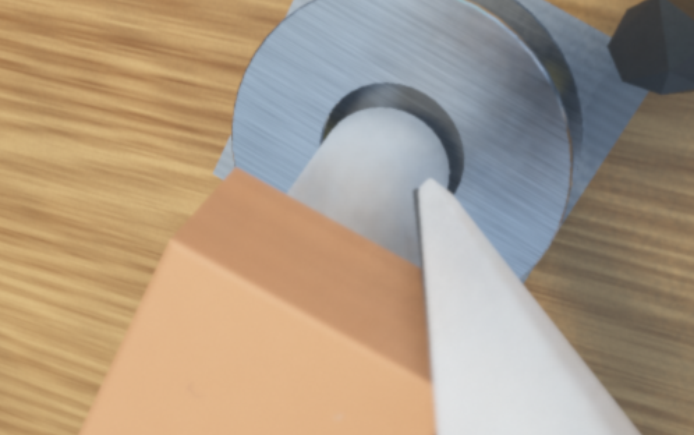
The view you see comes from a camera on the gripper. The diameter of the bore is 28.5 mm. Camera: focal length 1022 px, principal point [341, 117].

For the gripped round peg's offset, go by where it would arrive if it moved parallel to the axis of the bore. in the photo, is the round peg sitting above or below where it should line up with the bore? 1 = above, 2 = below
2
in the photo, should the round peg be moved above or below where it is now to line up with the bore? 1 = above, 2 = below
1
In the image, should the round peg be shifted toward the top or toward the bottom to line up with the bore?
Toward the top
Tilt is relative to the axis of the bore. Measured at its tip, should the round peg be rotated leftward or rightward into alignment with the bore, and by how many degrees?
Rightward, 5°
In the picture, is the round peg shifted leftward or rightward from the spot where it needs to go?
It's shifted leftward.
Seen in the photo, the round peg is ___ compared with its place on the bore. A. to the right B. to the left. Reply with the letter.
B
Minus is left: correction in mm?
0.9 mm
